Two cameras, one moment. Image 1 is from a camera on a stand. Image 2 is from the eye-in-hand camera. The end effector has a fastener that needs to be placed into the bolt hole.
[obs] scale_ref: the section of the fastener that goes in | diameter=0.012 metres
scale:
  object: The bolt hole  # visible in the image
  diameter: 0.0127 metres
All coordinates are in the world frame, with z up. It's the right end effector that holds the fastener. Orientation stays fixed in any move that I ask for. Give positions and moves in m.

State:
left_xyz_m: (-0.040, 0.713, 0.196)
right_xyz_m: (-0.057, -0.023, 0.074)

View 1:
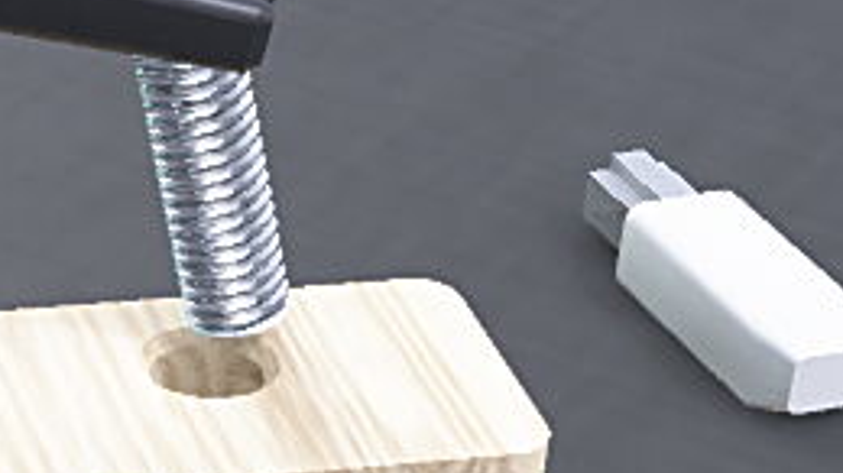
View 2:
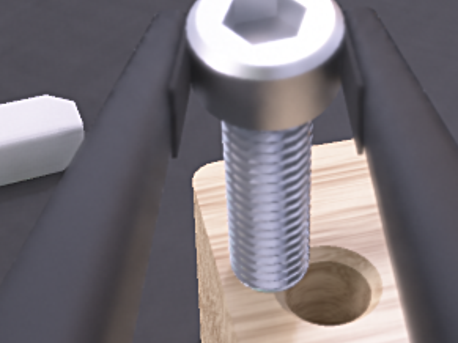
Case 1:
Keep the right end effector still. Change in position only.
(0.000, 0.000, 0.000)
